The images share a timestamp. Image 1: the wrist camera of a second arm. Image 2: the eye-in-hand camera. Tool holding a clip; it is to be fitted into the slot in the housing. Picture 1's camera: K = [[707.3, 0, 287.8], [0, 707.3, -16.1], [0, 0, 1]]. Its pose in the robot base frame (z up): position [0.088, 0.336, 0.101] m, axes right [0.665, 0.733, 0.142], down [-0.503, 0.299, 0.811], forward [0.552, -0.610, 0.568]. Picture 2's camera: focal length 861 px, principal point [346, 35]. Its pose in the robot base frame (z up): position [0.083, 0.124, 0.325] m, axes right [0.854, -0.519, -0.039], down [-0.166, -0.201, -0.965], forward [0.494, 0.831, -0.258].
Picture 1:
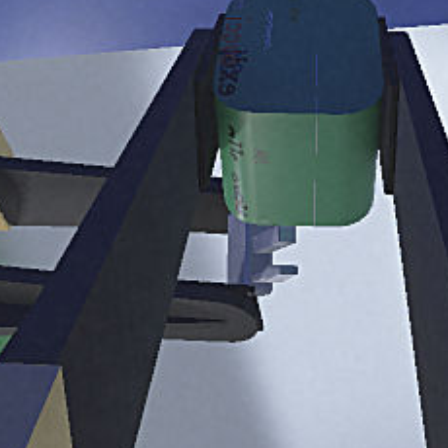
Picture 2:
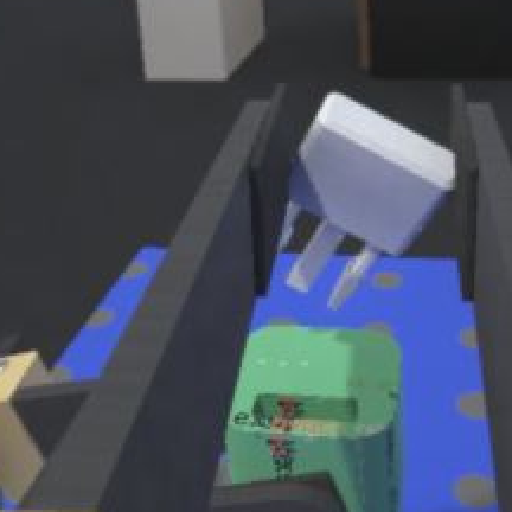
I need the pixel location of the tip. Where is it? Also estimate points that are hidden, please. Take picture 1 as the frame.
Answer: [287, 233]

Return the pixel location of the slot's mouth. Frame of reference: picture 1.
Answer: [261, 153]

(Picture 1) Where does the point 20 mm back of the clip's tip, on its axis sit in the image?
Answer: [264, 243]

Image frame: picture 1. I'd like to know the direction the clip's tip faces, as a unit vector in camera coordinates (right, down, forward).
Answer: [0.29, -0.43, -0.85]

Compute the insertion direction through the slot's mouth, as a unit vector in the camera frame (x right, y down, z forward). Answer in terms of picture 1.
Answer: [-0.02, -0.82, -0.58]

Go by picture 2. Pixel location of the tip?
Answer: [299, 280]

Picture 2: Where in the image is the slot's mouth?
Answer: [305, 407]

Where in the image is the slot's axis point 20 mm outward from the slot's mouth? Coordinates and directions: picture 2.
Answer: [297, 325]

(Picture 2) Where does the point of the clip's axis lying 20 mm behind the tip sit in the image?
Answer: [334, 227]

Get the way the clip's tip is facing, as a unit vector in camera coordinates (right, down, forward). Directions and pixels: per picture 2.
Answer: [-0.34, 0.65, 0.68]

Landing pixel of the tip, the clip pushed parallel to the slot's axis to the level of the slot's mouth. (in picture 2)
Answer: [309, 387]

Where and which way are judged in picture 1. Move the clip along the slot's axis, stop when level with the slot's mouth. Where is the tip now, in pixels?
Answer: [285, 154]

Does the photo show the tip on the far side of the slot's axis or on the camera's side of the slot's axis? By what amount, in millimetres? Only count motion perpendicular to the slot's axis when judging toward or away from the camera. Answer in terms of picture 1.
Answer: 0.6 mm to the camera's side

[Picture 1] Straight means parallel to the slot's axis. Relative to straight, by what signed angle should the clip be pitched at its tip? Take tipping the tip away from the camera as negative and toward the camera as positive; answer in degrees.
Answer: -29°

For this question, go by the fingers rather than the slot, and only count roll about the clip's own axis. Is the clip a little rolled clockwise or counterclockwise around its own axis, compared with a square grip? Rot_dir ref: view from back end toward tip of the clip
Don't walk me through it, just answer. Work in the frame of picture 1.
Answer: clockwise

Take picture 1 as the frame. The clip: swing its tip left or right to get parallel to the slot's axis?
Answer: left

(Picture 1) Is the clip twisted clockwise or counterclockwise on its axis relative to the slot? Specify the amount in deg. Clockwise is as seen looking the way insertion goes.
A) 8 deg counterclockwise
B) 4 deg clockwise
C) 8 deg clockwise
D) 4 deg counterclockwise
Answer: C

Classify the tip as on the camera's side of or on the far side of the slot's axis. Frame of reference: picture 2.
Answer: far side

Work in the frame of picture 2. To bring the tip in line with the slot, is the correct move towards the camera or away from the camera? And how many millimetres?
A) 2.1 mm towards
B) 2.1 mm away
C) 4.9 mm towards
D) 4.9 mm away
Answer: C
